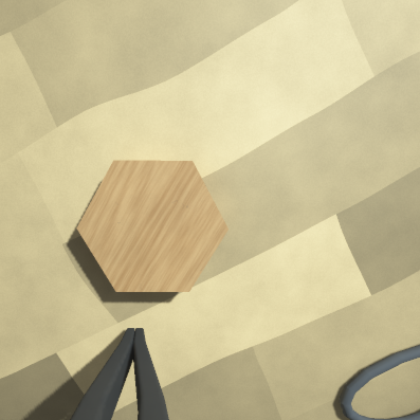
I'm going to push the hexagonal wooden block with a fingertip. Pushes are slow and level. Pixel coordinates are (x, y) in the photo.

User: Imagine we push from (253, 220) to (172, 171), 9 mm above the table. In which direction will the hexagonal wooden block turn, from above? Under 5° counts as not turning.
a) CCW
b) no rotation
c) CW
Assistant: a
